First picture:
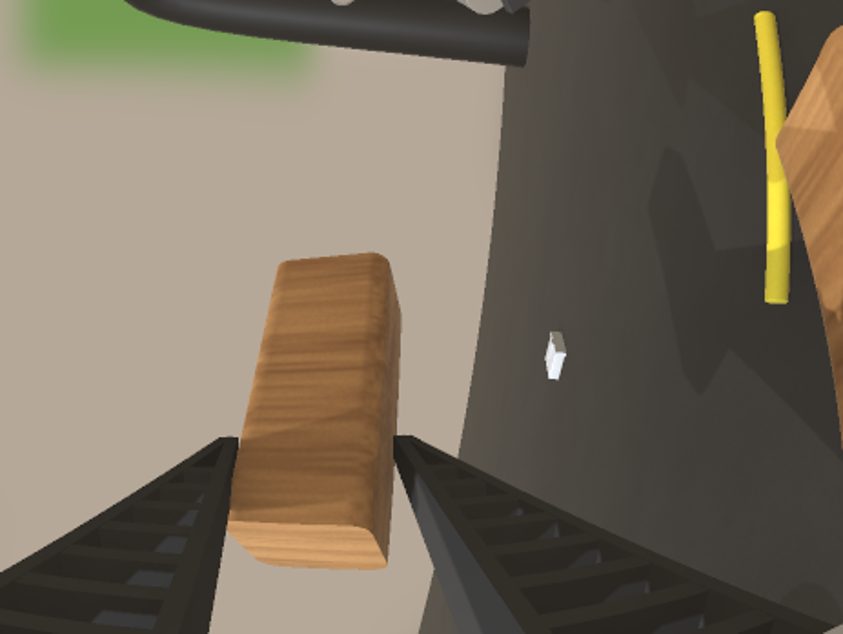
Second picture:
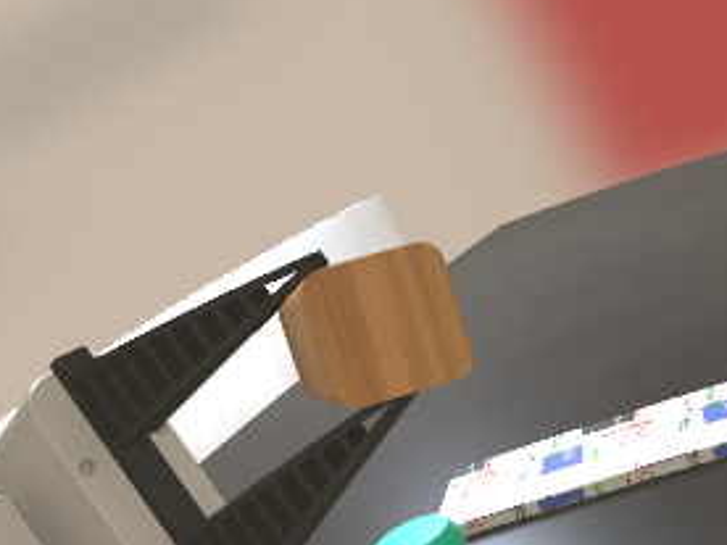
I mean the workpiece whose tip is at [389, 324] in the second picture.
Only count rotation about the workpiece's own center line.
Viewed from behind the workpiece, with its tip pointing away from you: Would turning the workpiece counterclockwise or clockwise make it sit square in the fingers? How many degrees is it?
clockwise, 16°
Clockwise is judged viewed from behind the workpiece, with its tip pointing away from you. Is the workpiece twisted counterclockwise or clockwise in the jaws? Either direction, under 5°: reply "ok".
counterclockwise
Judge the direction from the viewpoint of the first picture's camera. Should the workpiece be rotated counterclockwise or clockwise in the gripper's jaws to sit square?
clockwise
